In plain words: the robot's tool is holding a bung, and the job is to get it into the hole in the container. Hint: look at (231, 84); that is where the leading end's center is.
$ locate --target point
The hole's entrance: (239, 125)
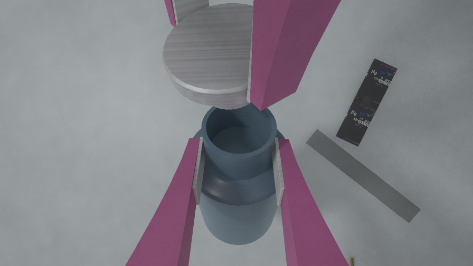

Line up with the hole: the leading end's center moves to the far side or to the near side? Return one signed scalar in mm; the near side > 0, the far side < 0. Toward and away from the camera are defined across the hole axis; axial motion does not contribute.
+4
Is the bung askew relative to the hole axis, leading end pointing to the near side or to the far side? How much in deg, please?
Far side, 6 degrees
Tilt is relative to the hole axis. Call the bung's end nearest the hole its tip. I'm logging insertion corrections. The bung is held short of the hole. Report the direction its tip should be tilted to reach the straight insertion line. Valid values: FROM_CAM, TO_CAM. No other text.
TO_CAM
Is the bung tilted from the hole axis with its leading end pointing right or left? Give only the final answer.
Right
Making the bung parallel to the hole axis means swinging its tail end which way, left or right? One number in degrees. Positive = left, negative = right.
-6
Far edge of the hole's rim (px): (238, 101)
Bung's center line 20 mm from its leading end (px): (225, 50)
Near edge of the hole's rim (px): (239, 153)
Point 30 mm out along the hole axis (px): (239, 82)
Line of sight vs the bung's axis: 41 degrees
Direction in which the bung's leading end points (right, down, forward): [0.10, 0.48, 0.87]
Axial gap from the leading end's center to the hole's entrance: 25 mm
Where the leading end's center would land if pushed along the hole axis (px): (232, 119)
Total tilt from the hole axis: 9 degrees
